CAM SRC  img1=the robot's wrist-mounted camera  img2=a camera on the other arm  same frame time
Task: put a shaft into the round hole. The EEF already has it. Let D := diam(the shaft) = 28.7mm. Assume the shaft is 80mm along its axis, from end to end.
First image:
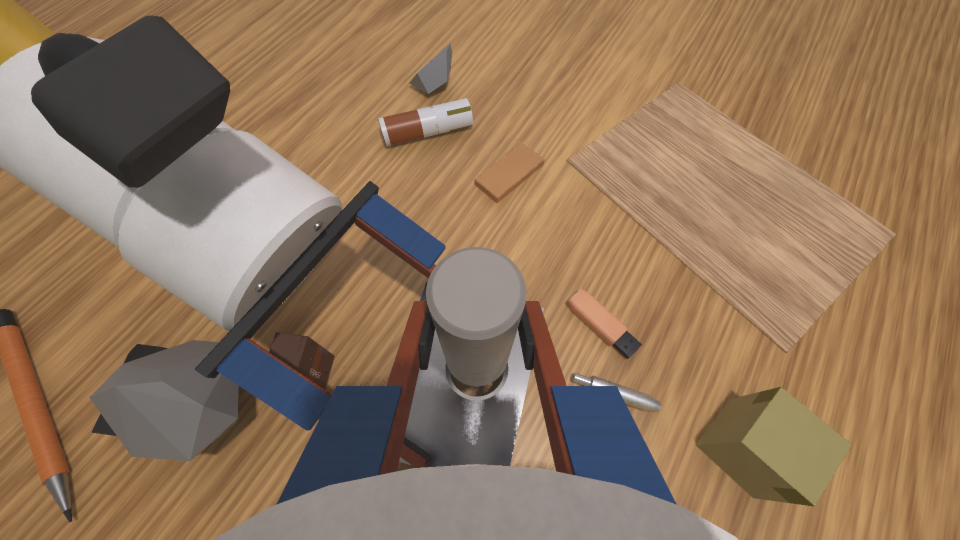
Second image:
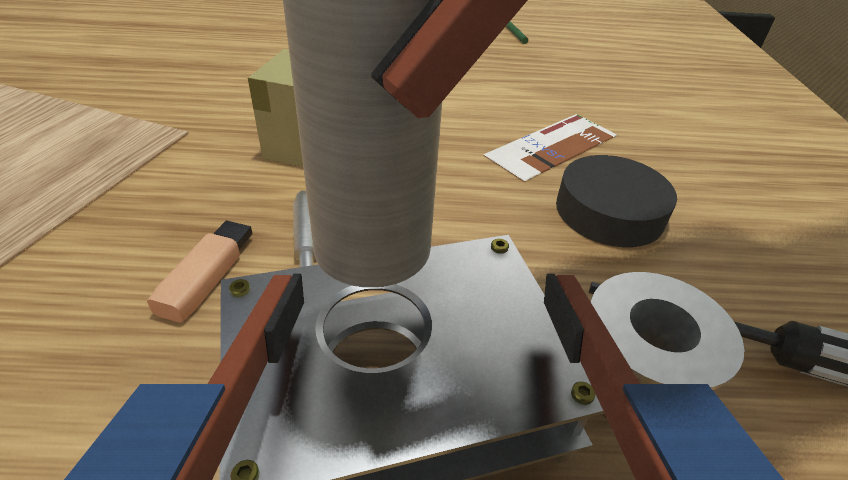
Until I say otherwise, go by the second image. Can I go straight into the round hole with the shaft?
Yes. It's lined up and straight, so guide it straight in.

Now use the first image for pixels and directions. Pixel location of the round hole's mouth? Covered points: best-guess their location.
(476, 367)

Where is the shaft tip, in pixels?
(476, 355)

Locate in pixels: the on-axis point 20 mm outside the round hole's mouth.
(476, 359)

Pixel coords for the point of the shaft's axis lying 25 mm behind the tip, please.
(476, 340)

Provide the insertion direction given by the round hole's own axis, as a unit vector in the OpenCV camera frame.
[0.00, 0.42, 0.91]

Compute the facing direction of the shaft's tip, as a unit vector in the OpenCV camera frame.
[0.00, 0.41, 0.91]

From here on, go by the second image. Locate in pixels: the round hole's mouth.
(374, 323)

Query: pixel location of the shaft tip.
(372, 251)

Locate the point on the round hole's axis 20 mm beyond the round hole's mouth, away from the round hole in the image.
(373, 274)

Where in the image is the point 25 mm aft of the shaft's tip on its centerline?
(371, 167)

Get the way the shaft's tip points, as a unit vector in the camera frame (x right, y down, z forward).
[-0.05, 0.74, 0.67]

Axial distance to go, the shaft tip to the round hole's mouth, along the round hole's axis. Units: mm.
28.2 mm

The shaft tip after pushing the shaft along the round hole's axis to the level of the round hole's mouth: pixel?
(374, 323)

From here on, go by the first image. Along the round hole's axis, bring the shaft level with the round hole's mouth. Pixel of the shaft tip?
(476, 367)
